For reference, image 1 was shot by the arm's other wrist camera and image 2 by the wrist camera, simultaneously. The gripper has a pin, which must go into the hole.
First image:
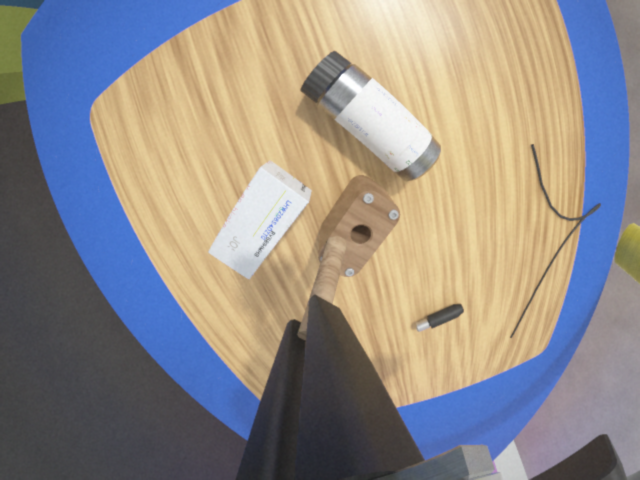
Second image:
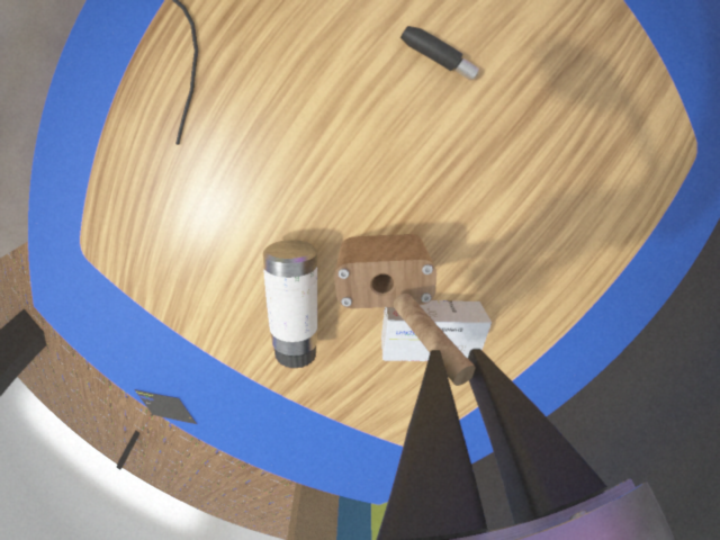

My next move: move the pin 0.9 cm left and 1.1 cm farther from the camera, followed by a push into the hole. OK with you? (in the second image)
Not yet. That move goes the wrong way. Swing the pin's rear end 20 degrees left and 4 degrees closer to the camera, pivoting on its tip. Move the pin 0.9 cm left and 1.1 cm closer to the camera. Then slide it straight in.
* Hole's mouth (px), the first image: [360, 235]
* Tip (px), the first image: [336, 243]
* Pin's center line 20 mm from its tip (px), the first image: [329, 269]
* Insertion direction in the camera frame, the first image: [0.01, -0.44, 0.90]
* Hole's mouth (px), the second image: [382, 284]
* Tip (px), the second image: [402, 302]
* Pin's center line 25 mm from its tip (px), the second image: [424, 328]
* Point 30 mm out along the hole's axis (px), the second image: [385, 316]
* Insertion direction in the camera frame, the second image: [0.00, -0.44, 0.90]
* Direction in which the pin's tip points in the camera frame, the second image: [-0.34, -0.43, 0.84]
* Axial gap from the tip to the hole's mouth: 0.3 cm
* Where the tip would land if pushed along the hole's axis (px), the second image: [402, 299]
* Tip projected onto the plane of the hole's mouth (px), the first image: [336, 240]
